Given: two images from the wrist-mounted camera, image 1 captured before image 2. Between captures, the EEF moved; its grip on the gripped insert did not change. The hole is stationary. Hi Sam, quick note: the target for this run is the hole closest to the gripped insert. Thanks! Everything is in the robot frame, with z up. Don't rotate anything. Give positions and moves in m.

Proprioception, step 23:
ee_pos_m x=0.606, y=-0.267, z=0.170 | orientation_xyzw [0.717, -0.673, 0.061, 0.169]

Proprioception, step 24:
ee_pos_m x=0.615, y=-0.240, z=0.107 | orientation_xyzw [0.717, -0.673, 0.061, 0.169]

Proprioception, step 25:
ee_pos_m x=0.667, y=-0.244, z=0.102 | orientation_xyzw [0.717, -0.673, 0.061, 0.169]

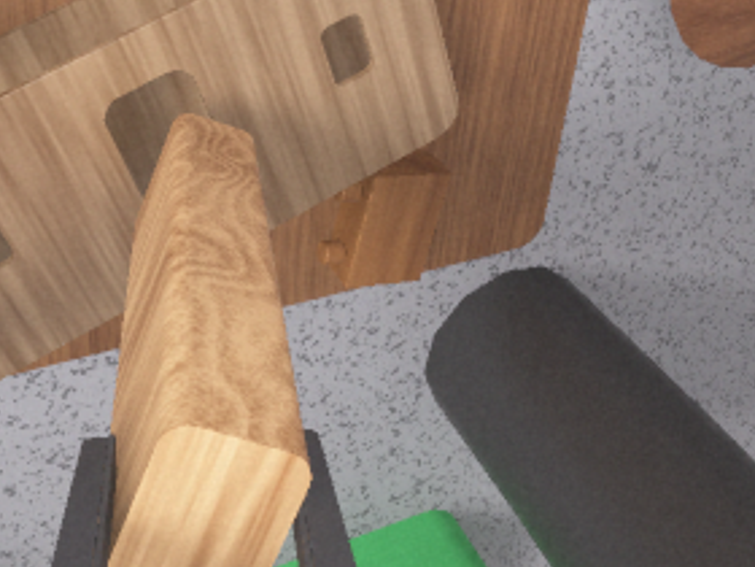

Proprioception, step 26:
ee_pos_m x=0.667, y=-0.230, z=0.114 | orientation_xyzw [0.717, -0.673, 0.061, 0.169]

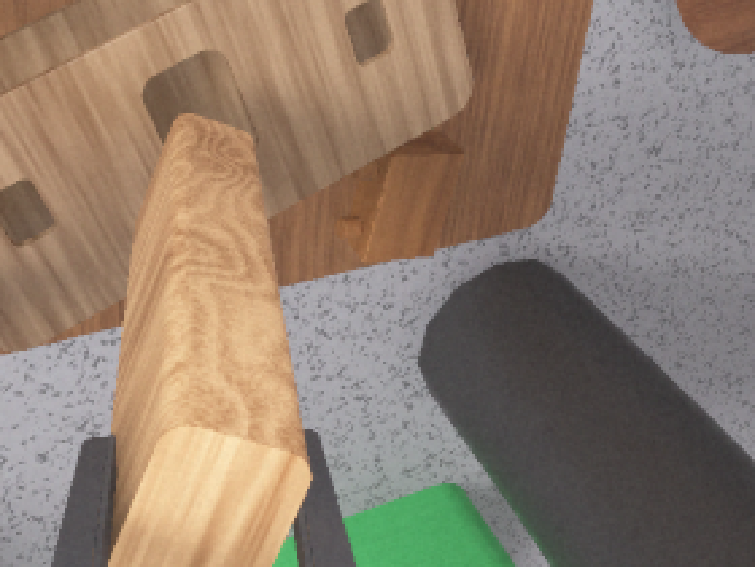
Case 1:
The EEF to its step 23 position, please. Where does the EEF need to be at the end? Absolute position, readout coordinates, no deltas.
x=0.606, y=-0.267, z=0.170
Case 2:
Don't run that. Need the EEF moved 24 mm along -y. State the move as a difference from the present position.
x=0.000, y=-0.024, z=0.000
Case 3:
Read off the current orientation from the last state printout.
[0.717, -0.673, 0.061, 0.169]
